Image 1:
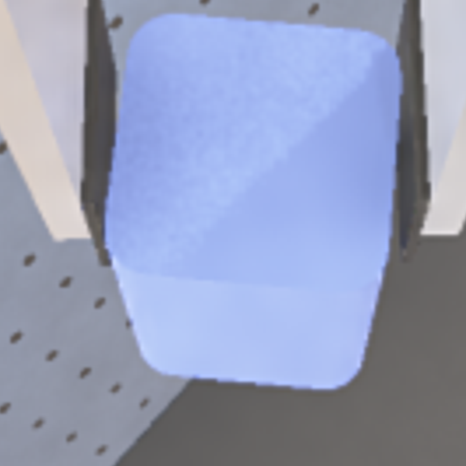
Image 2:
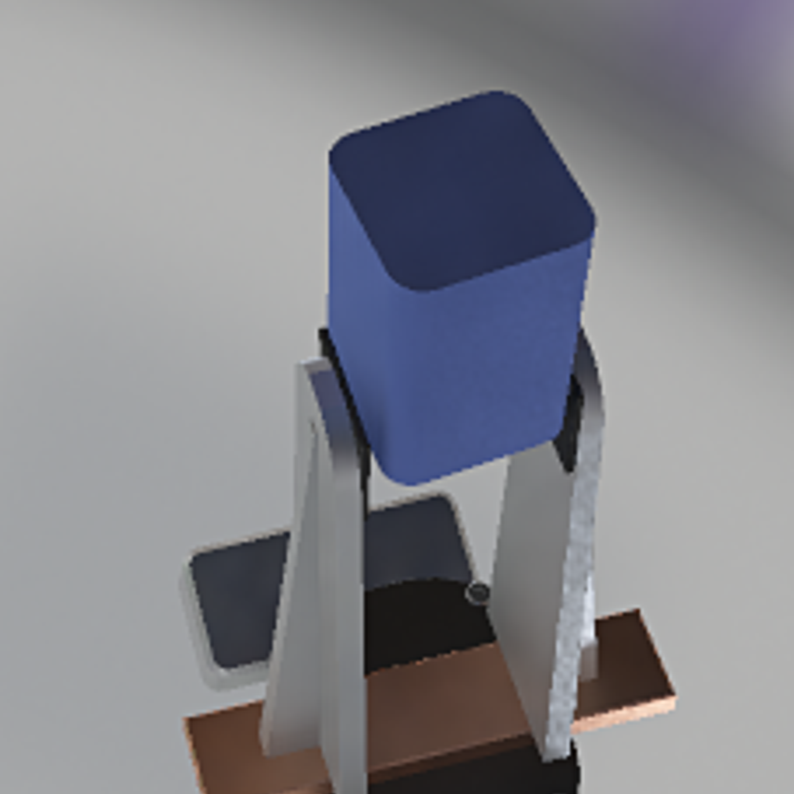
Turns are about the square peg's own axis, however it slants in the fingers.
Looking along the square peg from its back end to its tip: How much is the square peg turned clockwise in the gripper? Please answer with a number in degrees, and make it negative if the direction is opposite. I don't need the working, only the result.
6
